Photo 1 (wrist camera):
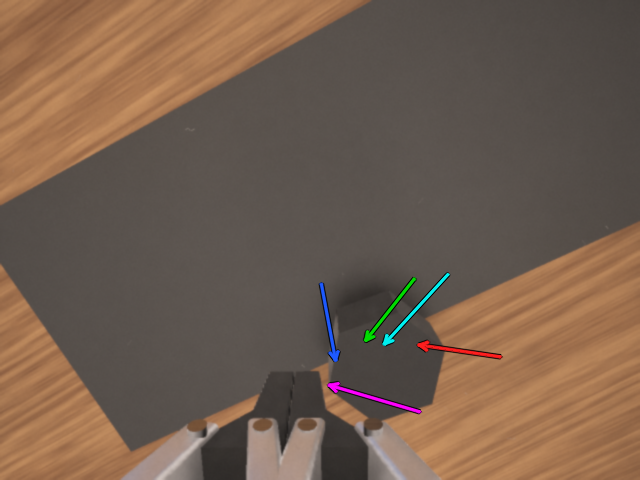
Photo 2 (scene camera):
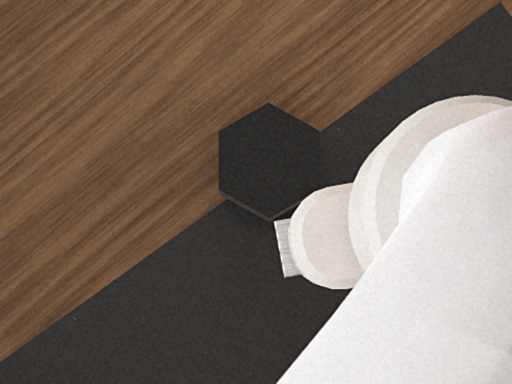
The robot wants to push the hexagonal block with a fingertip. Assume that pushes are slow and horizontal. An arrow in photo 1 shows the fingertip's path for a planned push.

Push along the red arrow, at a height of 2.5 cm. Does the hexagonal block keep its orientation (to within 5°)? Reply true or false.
false
